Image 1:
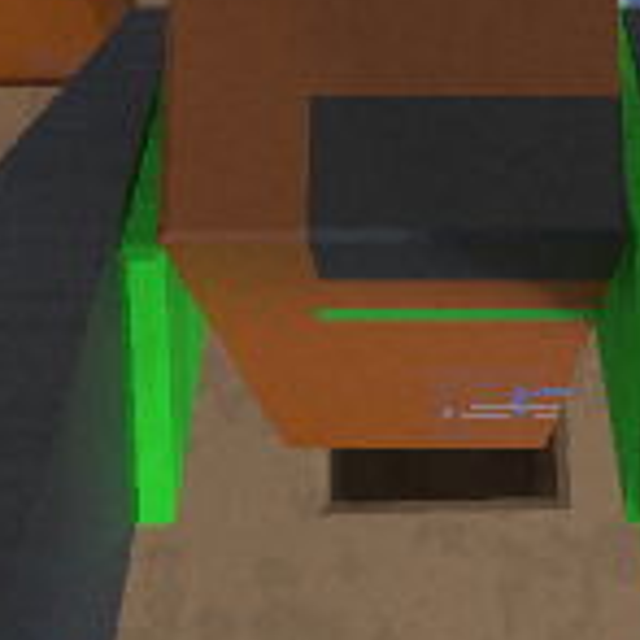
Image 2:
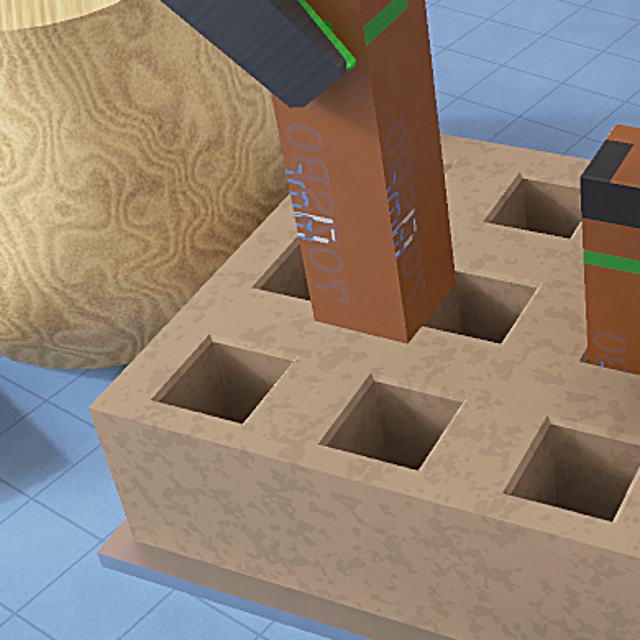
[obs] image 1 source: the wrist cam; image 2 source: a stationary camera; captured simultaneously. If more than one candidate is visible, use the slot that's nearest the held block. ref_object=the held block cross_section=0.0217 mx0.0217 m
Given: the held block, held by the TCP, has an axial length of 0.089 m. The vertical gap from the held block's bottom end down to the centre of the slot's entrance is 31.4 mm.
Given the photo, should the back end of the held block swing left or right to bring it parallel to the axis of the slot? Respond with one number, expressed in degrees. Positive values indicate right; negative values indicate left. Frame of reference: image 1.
1
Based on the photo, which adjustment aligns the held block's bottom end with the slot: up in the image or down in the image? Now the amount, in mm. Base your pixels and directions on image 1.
down, 1.0 mm
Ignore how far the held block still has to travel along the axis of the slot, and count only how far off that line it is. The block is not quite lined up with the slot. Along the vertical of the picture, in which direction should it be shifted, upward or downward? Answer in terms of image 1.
Downward
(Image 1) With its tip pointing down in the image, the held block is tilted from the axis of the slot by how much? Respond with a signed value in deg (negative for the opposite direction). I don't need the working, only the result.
0
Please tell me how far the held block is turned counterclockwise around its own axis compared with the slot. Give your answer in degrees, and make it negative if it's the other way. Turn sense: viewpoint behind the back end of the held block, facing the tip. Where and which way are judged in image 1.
-1
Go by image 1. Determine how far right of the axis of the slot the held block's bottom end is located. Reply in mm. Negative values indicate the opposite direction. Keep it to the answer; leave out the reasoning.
-2.5
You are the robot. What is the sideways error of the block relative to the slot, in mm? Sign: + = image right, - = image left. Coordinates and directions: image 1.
-2.5 mm
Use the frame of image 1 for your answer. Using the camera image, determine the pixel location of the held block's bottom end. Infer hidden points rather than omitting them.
x=415, y=319
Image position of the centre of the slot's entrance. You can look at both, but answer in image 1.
x=440, y=382
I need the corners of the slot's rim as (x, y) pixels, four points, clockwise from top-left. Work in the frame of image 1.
x=326, y=271, x=548, y=266, x=558, y=497, x=328, y=502
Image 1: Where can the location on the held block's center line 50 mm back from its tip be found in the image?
x=406, y=192
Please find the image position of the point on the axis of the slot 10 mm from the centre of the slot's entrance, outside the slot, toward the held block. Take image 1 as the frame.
x=441, y=367
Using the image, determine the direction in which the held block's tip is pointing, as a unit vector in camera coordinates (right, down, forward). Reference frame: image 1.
[0.02, 0.37, 0.93]
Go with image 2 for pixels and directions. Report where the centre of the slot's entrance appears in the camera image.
x=394, y=420
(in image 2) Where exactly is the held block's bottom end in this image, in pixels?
x=386, y=303
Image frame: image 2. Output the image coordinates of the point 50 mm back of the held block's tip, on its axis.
x=354, y=90
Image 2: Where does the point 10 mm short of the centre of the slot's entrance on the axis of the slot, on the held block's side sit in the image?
x=389, y=386
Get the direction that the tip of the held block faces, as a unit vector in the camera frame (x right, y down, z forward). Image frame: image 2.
[0.06, 0.79, 0.61]
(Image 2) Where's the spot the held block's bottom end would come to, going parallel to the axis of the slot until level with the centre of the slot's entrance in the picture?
x=404, y=413
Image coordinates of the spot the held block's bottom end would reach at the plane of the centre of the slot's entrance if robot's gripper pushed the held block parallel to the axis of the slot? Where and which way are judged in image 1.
x=415, y=371
